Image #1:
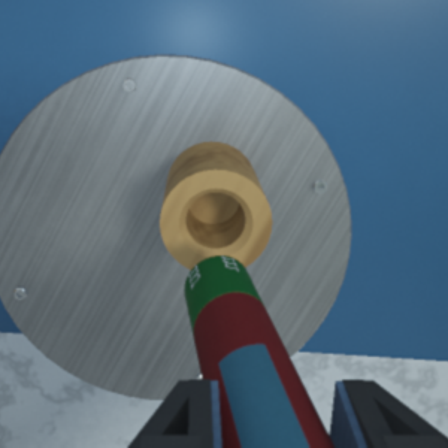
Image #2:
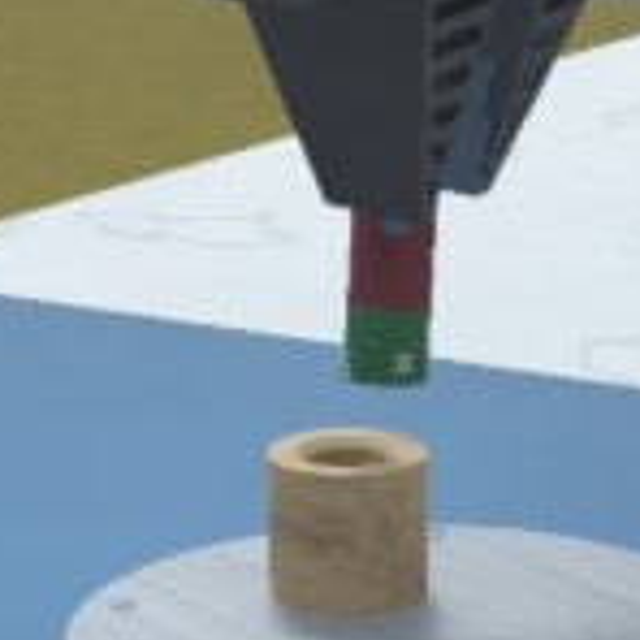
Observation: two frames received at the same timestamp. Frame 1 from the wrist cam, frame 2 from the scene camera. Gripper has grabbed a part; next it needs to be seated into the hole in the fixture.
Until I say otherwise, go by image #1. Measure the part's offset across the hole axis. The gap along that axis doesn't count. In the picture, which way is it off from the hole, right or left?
left

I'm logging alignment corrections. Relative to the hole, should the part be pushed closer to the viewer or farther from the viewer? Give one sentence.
It should be pushed closer to the viewer.

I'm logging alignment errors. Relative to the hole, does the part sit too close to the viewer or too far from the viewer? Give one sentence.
It sits too far from the viewer.

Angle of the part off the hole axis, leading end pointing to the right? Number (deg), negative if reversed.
-9

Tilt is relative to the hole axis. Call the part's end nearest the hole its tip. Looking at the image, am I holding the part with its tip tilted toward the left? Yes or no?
Yes
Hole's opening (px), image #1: (216, 223)
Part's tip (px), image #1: (217, 285)
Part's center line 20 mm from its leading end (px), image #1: (242, 359)
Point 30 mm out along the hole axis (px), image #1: (225, 307)
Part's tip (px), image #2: (384, 381)
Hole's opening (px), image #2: (347, 451)
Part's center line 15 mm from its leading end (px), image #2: (389, 292)
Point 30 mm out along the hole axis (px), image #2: (345, 279)
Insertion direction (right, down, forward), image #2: [0.04, 0.95, 0.32]
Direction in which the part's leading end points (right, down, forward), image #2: [-0.03, 0.98, 0.18]
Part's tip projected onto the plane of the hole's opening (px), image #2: (385, 457)
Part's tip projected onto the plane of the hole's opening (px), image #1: (214, 252)
